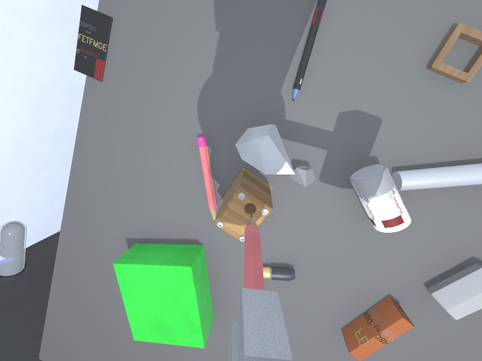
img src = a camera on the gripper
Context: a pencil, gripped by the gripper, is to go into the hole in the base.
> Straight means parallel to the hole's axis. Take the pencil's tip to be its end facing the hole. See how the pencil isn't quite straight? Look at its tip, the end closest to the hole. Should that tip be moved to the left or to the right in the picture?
Right

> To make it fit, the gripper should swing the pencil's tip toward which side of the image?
Right

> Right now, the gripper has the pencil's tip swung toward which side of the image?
Left

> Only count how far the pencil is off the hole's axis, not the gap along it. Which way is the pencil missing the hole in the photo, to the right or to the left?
It's missing it to the right.

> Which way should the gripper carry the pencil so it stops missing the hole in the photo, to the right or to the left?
It should carry it to the left.

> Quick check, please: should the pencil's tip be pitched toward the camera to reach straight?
No

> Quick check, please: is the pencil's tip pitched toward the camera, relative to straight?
Yes

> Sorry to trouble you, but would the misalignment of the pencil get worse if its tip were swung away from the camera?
No

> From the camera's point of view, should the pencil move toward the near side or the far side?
Toward the far side.

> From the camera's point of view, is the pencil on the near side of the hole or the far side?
The near side.
